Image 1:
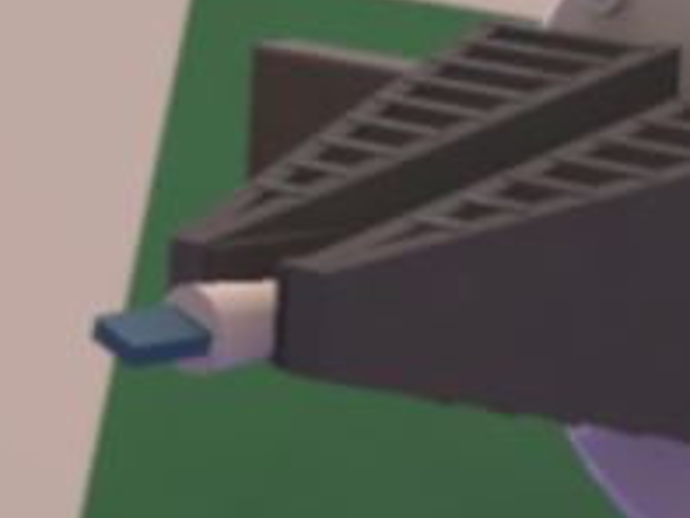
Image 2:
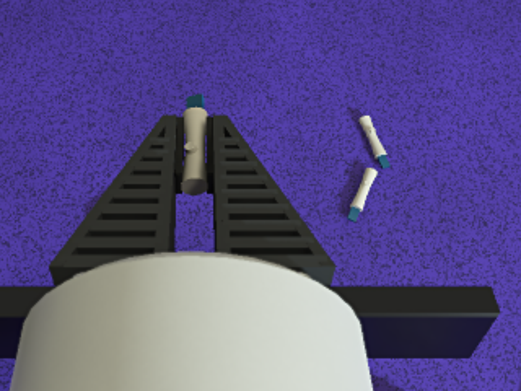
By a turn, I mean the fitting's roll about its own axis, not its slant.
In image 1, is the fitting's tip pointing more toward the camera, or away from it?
Toward
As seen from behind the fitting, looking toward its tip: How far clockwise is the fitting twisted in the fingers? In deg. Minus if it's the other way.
-18
